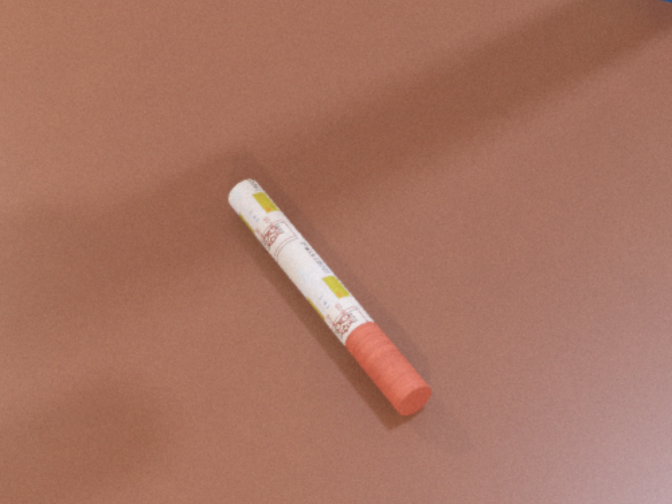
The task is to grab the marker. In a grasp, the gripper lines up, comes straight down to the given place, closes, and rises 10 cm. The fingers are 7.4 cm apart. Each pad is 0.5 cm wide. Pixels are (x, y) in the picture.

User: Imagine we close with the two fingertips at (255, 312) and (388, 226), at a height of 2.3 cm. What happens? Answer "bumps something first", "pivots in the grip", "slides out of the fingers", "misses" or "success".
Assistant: misses
